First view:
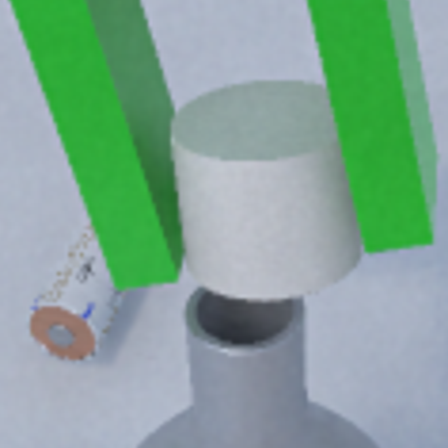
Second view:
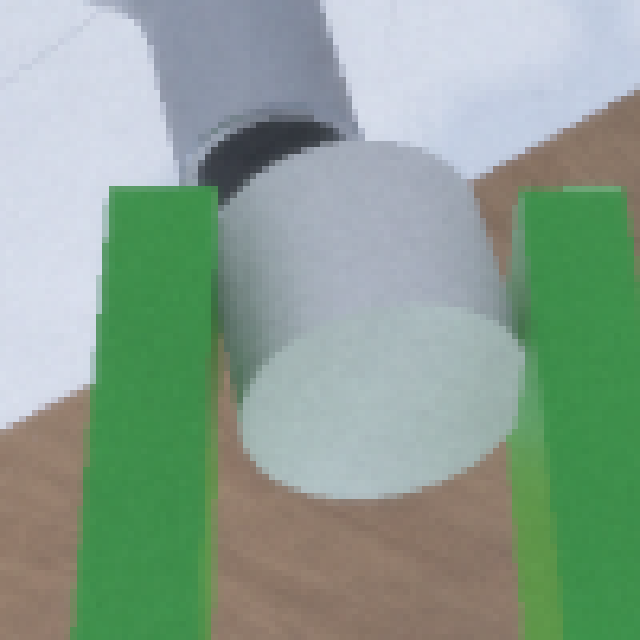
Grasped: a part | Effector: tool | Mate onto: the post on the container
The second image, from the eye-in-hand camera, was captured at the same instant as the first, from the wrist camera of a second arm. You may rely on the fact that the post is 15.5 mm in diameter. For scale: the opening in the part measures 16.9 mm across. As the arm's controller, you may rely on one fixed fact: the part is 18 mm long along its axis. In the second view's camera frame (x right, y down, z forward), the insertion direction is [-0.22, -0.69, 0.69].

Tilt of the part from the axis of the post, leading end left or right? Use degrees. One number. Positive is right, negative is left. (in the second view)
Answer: 2
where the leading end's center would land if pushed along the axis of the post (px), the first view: (276, 308)
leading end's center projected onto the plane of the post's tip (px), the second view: (320, 155)
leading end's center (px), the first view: (274, 255)
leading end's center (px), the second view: (344, 239)
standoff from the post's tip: 9 mm
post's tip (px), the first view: (244, 309)
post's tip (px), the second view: (272, 166)
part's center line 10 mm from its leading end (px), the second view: (367, 330)
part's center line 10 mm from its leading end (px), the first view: (268, 180)
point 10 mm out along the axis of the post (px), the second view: (299, 265)

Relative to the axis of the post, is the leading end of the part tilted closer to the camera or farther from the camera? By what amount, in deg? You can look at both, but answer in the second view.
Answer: 11 deg farther

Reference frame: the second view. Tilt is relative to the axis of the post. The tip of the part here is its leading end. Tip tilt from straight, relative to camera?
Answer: 11° away from the camera.

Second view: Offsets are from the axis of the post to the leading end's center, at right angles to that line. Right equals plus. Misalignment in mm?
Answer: 4 mm

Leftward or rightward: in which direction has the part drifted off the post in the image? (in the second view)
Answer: Rightward

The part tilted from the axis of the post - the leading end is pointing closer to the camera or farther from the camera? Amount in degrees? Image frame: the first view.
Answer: 11 deg closer
